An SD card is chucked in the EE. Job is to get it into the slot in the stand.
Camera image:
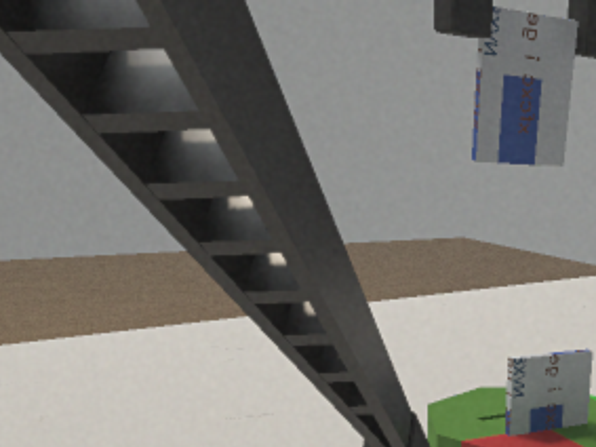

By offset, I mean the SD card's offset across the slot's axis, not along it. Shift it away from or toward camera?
Toward

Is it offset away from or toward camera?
Away

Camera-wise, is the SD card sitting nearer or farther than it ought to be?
farther

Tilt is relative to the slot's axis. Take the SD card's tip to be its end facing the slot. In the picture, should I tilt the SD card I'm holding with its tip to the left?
No

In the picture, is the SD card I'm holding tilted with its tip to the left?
Yes

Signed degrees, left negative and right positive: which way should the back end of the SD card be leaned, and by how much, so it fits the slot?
-2.5°

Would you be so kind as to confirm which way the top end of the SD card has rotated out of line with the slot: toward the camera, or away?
Toward

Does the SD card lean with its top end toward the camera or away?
toward

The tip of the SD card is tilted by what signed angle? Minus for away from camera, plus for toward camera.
-5.6°

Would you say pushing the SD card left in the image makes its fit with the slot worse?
Yes

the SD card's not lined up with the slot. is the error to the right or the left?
to the left

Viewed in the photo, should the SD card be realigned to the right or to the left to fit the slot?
Right
